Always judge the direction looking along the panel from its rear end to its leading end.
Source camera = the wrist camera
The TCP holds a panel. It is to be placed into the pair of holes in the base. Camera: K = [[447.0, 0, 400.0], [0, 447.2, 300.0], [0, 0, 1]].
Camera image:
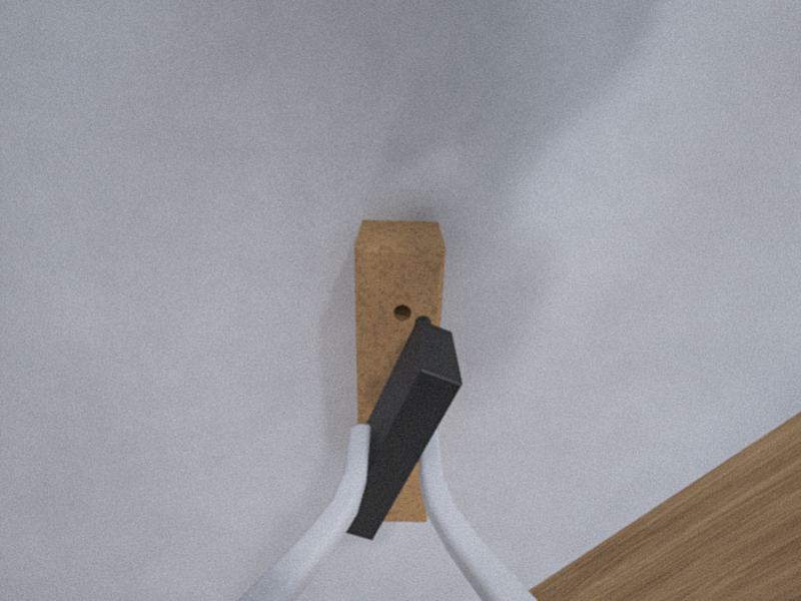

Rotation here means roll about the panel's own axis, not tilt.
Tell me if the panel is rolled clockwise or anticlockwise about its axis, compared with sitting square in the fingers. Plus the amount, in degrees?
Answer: clockwise, 21°
